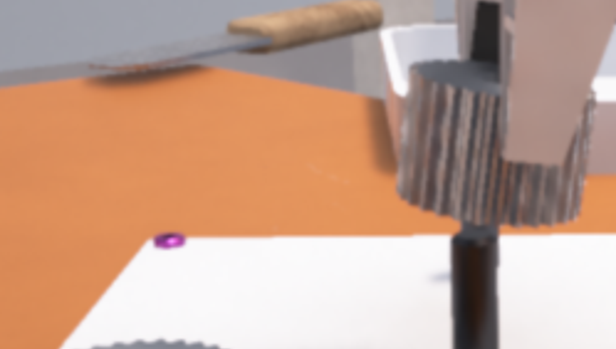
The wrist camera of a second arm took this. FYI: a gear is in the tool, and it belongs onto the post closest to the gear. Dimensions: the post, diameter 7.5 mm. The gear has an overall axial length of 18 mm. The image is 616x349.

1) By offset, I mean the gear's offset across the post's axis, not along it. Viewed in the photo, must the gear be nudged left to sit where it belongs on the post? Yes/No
Yes
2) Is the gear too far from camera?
No
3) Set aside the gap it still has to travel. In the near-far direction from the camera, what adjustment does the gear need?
Move it farther from the camera.
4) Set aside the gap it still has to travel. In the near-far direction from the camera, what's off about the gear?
It's too near the camera.
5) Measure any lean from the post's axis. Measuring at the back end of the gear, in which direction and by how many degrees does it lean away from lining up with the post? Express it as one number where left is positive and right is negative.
-8°
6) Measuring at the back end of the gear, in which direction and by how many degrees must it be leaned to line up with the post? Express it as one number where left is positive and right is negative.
+8°
